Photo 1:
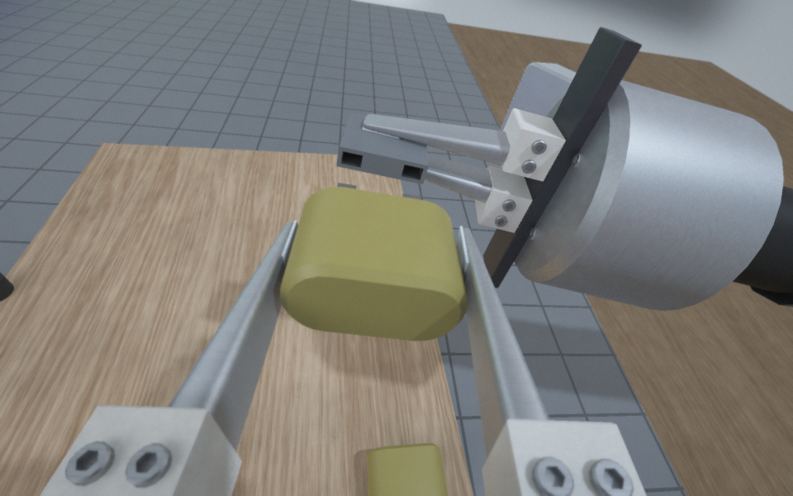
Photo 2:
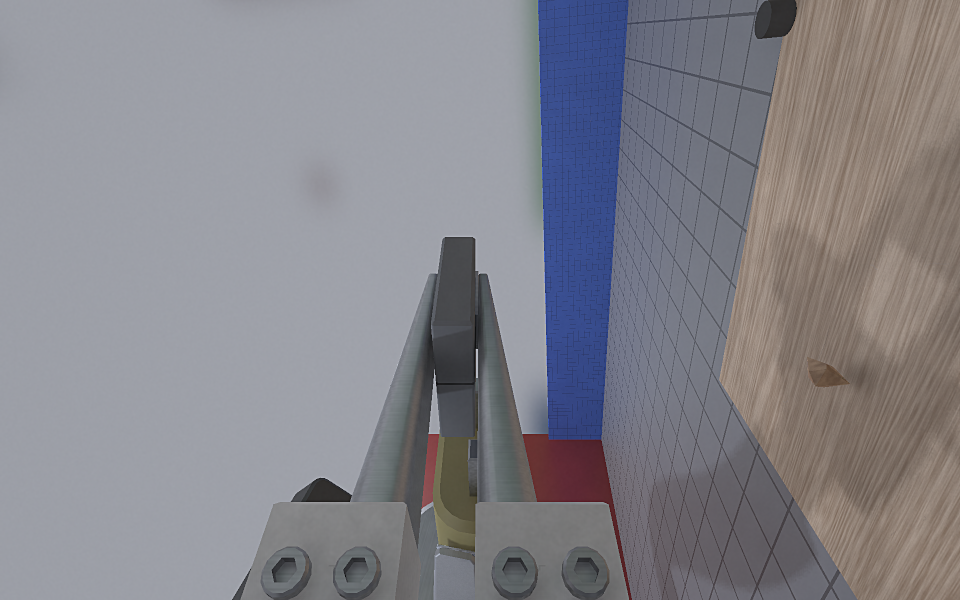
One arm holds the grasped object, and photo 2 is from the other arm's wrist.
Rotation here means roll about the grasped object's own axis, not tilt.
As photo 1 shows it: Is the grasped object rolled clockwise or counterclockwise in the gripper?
clockwise
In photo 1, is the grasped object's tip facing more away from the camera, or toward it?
away
